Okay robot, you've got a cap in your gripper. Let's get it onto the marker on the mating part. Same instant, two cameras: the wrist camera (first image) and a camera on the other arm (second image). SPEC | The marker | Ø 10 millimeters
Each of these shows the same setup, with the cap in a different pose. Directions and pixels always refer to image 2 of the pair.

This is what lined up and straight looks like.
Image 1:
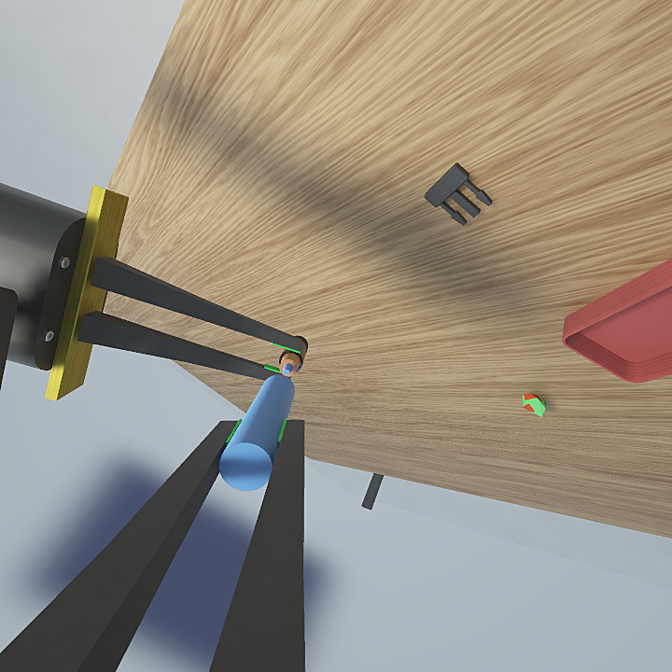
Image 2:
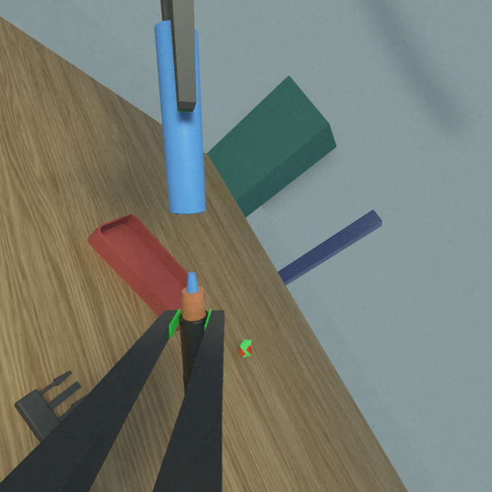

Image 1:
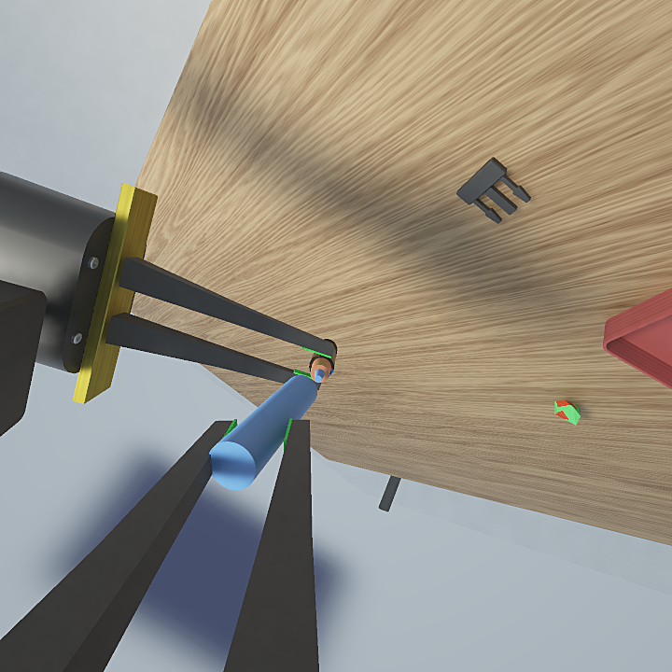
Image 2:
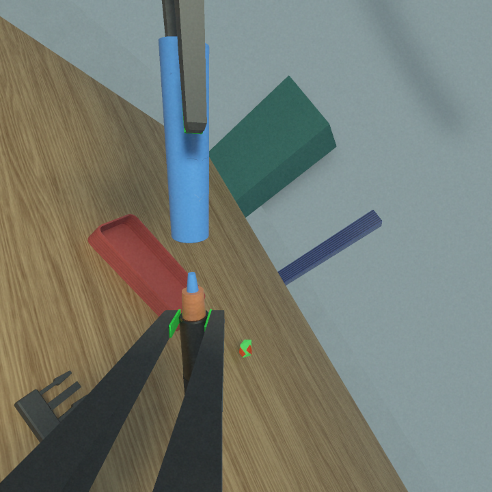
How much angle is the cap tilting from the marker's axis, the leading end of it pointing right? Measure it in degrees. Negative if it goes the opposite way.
-1
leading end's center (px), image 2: (190, 235)
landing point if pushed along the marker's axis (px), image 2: (192, 278)
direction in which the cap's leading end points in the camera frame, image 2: [-0.06, 0.90, 0.44]

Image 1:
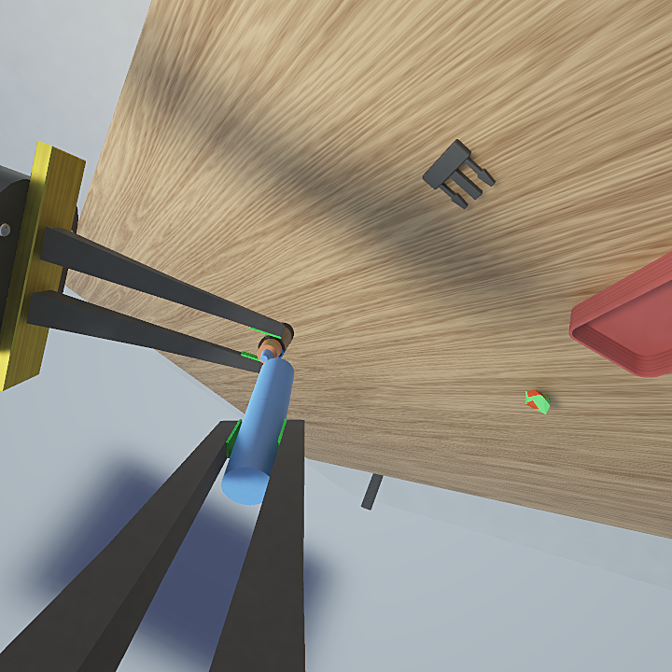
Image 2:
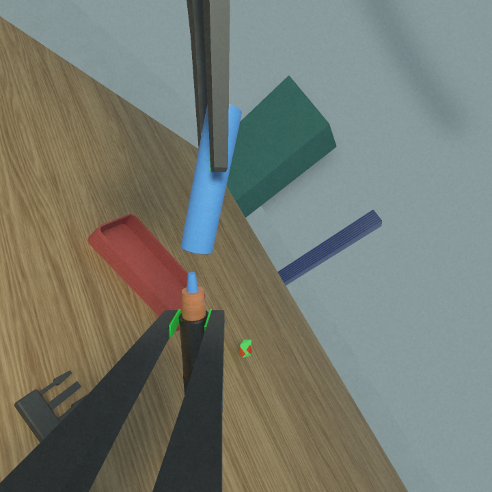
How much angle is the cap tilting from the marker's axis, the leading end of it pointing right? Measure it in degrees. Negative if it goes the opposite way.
-14
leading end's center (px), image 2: (196, 249)
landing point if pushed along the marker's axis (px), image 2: (197, 266)
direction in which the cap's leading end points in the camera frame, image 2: [-0.23, 0.96, 0.19]

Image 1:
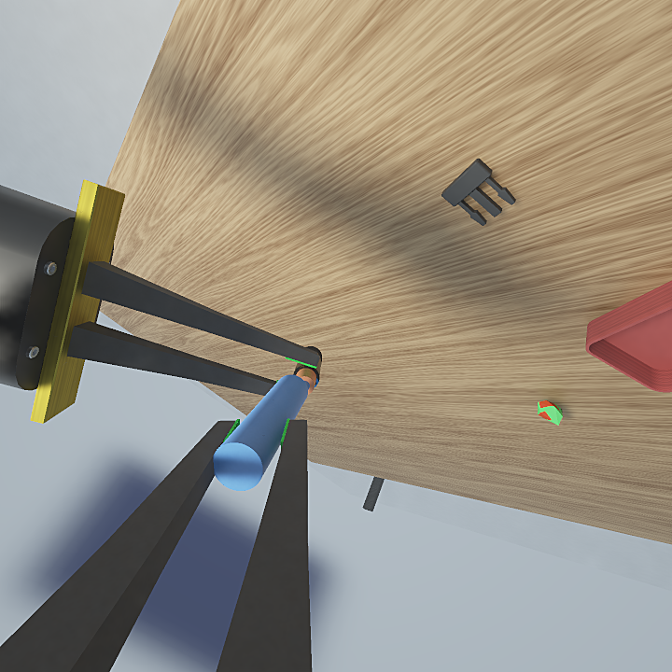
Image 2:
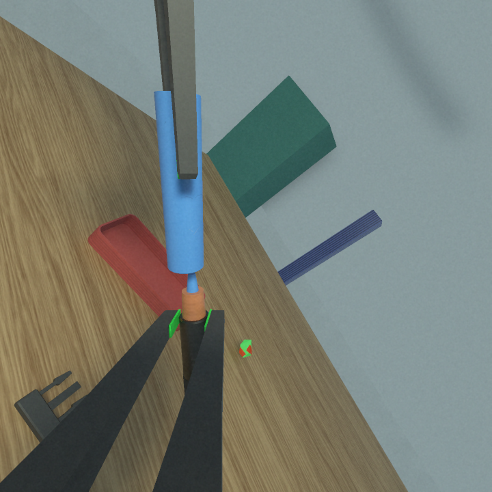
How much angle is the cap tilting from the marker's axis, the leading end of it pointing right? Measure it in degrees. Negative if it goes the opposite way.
-1
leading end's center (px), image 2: (185, 265)
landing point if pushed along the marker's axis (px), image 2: (186, 277)
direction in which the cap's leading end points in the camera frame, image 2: [-0.05, 0.92, 0.39]

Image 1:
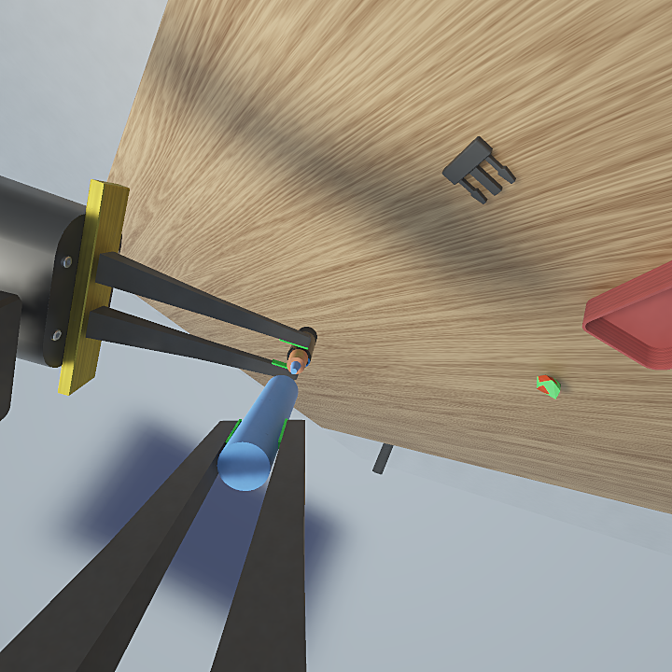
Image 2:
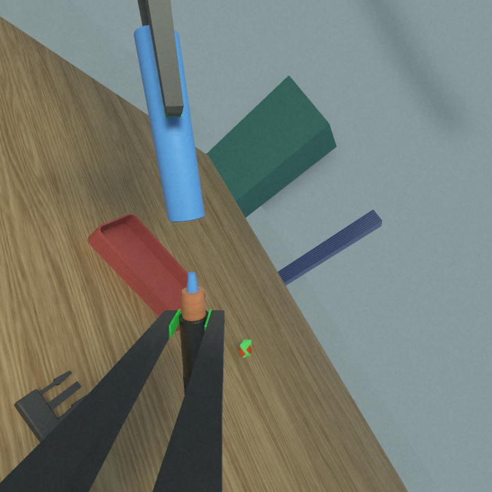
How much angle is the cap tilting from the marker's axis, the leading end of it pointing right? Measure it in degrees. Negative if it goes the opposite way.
5
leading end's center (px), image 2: (186, 218)
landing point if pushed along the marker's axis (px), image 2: (190, 275)
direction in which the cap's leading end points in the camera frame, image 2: [0.09, 0.95, 0.30]
